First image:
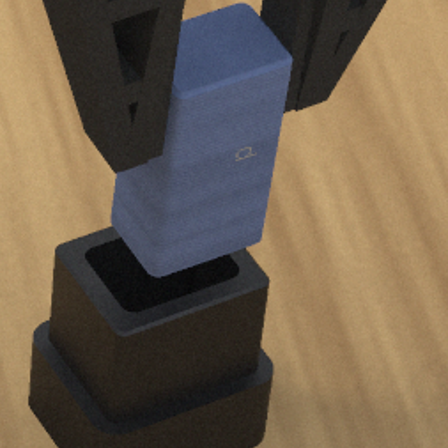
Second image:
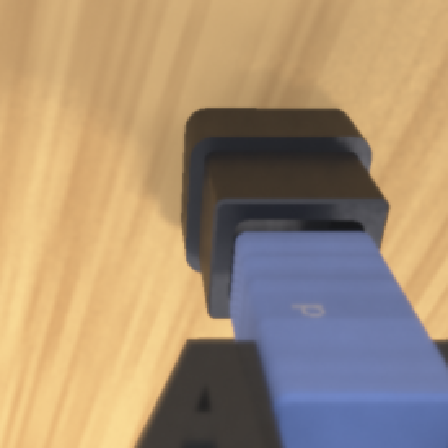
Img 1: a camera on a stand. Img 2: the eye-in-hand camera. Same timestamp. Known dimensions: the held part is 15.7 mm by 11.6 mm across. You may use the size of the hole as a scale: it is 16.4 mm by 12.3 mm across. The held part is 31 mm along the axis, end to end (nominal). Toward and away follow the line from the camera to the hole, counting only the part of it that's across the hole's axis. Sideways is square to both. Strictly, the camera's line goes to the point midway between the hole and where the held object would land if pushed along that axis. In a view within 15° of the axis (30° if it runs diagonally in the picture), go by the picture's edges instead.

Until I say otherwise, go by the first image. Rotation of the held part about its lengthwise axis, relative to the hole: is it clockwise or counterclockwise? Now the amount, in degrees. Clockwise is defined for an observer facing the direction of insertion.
0°
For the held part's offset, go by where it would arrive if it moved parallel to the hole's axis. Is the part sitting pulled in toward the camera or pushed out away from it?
Pulled in toward the camera, 1.4 mm.
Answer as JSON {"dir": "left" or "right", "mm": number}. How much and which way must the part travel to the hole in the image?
{"dir": "left", "mm": 2.4}
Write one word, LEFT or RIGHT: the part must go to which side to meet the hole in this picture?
LEFT
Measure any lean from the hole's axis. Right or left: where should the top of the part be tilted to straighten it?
left
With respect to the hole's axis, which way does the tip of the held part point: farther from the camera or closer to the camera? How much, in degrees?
Farther, 1°
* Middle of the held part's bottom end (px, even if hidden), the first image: [185, 232]
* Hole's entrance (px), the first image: [162, 262]
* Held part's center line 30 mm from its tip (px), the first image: [212, 50]
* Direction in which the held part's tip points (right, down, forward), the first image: [-0.02, 0.64, 0.77]
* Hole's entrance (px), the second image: [294, 264]
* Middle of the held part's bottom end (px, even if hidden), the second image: [297, 275]
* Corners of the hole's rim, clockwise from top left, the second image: [235, 220], [367, 220], [349, 304], [227, 304]
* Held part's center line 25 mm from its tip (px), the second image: [346, 408]
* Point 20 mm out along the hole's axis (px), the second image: [328, 357]
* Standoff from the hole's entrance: 7.0 mm
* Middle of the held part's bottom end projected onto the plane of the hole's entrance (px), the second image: [287, 246]
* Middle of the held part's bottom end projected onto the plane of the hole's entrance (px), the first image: [180, 272]
